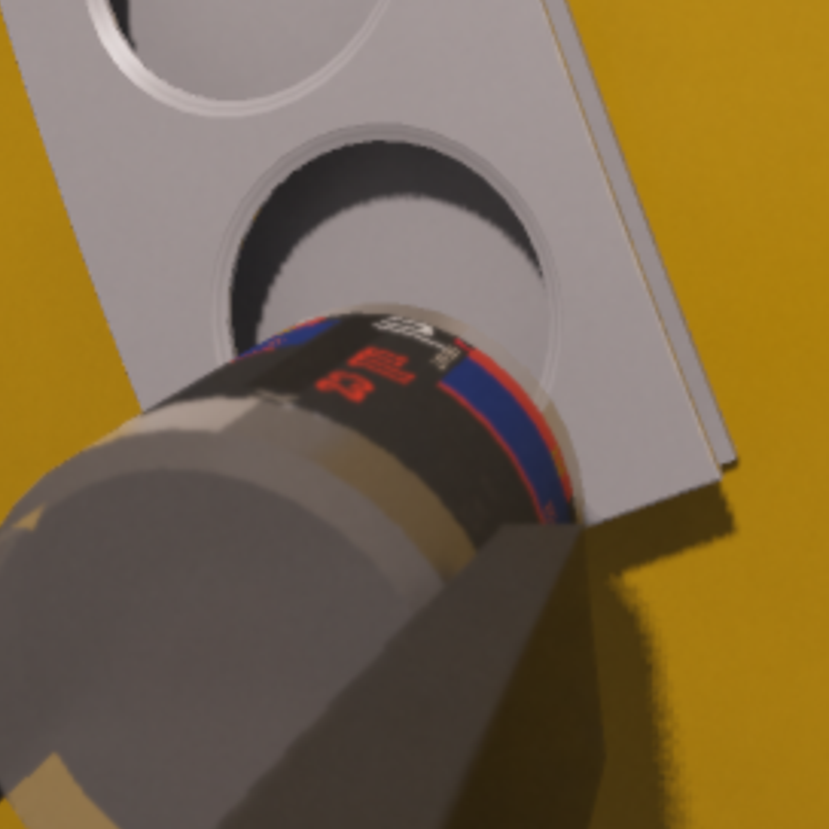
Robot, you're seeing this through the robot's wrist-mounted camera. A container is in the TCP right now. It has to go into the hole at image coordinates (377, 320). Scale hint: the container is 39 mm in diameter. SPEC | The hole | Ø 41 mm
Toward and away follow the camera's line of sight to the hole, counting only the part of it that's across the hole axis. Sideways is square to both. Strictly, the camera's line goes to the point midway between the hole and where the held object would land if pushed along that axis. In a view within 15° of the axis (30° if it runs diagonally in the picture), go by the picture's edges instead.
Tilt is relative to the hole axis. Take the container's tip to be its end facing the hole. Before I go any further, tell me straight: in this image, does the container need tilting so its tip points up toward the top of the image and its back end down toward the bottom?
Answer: No

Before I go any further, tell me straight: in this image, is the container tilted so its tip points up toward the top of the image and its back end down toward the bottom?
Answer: Yes

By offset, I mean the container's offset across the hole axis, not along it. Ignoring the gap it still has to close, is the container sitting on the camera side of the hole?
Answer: Yes

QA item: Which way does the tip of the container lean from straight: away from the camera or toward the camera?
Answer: The tip leans 6° away from the camera.

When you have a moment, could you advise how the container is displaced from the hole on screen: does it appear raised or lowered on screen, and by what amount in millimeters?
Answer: Lowered, 17 mm
